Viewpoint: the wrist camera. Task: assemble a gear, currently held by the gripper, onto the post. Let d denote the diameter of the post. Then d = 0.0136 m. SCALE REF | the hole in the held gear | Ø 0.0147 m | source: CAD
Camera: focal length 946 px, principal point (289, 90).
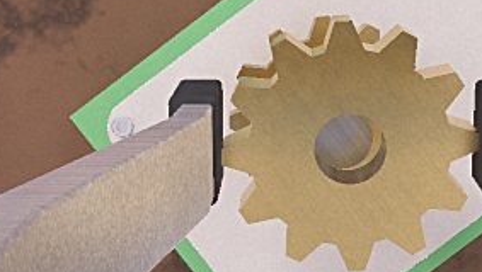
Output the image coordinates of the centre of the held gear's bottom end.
(347, 136)
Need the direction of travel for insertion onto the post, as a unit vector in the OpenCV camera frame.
[-0.04, -0.10, 0.99]
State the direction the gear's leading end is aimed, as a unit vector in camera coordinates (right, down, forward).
[0.00, -0.20, 0.98]
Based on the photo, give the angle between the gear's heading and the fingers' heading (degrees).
0
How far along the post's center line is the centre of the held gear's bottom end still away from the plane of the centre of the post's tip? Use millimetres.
Can't tell exactly when looking along the axis: probably 0 to 21 mm. A side view would settle it.
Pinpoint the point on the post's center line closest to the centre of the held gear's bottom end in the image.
(346, 145)
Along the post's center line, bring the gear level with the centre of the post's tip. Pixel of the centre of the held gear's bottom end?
(343, 130)
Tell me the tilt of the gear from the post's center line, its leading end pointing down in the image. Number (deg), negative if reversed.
-5
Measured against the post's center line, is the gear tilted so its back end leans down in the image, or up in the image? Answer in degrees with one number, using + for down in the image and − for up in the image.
5
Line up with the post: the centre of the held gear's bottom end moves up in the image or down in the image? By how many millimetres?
2 mm down
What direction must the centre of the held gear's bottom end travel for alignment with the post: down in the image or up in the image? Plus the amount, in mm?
2 mm down
